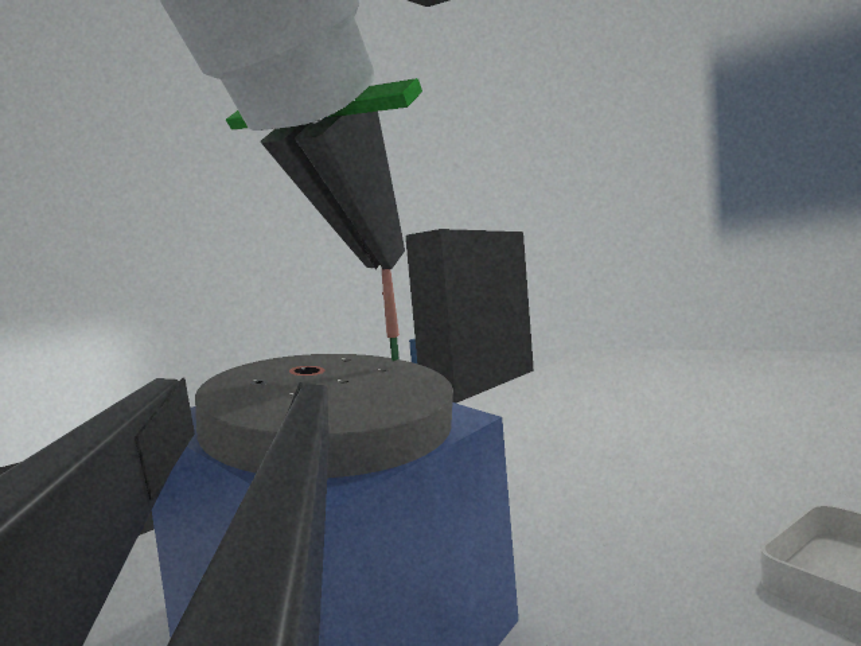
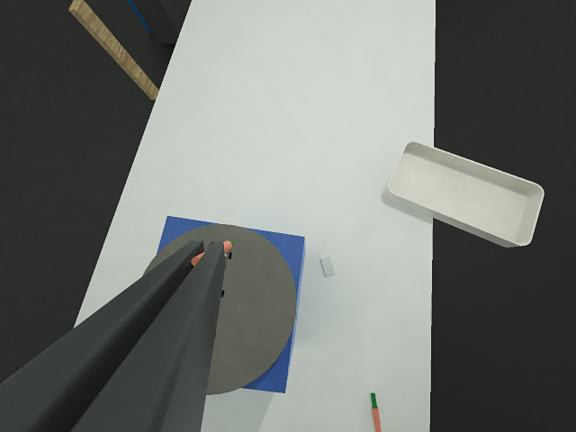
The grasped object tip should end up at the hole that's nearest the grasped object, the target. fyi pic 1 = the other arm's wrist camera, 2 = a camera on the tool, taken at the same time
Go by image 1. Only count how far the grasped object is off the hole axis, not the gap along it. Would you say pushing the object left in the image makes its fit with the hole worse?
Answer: No
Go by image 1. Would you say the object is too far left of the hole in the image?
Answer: No
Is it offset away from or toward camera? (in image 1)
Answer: Away
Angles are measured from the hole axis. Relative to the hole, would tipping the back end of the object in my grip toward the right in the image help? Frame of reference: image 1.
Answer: Yes
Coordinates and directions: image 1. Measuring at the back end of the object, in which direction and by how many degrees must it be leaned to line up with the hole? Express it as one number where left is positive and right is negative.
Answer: -7°
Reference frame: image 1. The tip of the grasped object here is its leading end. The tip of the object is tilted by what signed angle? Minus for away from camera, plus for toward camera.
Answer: -8°
